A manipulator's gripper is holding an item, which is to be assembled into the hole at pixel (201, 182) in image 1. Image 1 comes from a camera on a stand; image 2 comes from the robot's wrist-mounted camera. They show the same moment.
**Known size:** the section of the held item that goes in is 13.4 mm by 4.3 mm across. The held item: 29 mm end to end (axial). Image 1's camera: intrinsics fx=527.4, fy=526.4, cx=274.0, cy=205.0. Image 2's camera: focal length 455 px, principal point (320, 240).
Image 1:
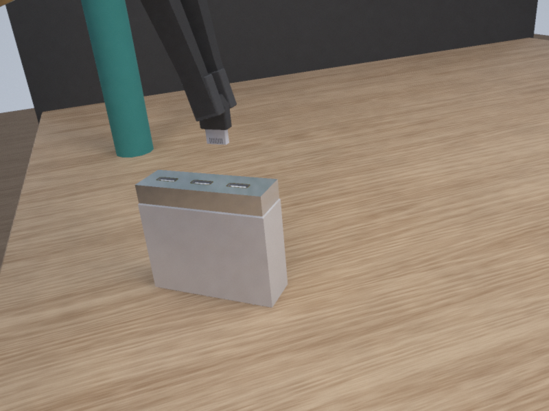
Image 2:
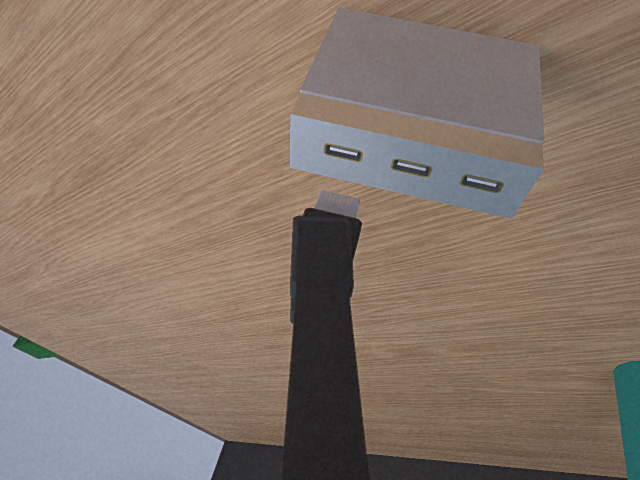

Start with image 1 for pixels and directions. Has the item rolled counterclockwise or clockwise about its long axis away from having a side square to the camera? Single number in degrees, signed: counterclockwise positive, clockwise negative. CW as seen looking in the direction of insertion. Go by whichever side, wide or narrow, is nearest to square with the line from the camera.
-29

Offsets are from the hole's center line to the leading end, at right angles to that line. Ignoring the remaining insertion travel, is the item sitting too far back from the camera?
No.

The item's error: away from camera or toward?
Toward the camera.
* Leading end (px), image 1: (218, 143)
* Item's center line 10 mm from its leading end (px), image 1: (216, 127)
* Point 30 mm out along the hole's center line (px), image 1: (194, 138)
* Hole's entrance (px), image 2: (411, 168)
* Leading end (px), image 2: (340, 197)
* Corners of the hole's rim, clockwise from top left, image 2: (394, 159), (431, 167), (427, 176), (391, 168)
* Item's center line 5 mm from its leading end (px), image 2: (336, 209)
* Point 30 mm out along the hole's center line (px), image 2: (399, 228)
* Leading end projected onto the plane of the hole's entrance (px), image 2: (358, 136)
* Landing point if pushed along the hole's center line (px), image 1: (224, 190)

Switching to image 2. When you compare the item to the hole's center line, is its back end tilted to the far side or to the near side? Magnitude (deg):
0°
